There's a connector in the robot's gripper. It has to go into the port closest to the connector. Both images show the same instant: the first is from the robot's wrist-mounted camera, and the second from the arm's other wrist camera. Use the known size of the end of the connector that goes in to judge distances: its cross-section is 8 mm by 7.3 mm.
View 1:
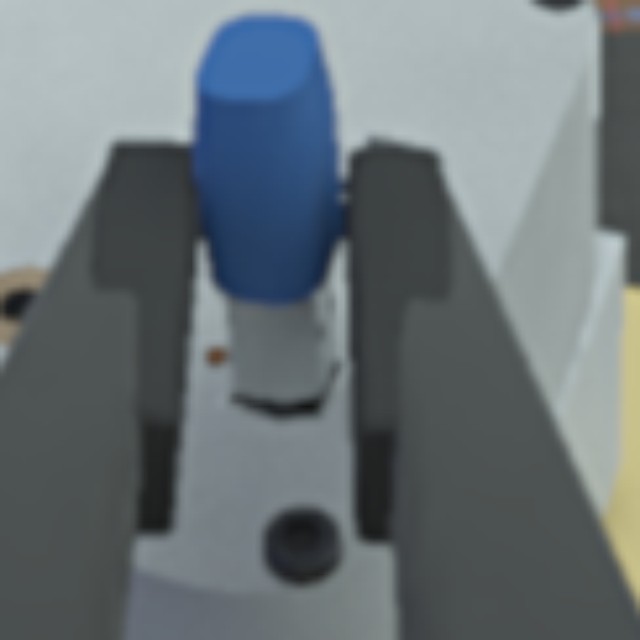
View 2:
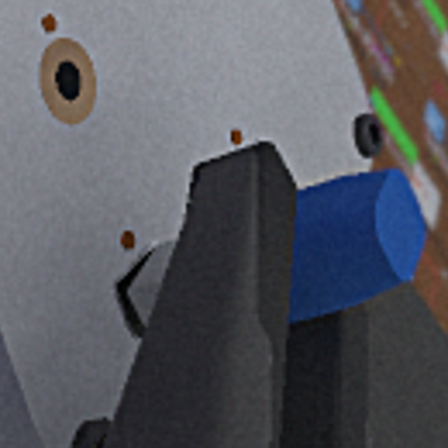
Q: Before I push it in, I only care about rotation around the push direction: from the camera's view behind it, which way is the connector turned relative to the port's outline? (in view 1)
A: Counterclockwise
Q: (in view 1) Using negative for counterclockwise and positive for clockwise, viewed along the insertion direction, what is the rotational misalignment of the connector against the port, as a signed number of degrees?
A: -8°
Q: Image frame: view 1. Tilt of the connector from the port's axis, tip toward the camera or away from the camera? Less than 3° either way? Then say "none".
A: toward
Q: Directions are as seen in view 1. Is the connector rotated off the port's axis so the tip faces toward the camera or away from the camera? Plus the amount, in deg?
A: toward, 4°
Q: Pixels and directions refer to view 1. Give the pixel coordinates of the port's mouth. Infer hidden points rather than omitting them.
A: (289, 377)
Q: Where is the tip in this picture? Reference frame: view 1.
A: (290, 368)
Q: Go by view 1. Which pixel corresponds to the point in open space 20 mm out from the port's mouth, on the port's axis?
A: (273, 194)
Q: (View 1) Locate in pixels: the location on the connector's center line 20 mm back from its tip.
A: (270, 172)
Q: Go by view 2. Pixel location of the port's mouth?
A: (147, 298)
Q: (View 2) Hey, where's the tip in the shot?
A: (155, 296)
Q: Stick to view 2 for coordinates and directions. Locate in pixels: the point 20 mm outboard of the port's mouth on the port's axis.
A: (299, 265)
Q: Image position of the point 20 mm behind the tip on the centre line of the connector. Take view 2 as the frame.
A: (309, 250)
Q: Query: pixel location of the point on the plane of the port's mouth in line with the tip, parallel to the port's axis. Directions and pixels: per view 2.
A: (148, 298)
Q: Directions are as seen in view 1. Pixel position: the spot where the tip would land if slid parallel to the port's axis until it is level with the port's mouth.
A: (290, 376)
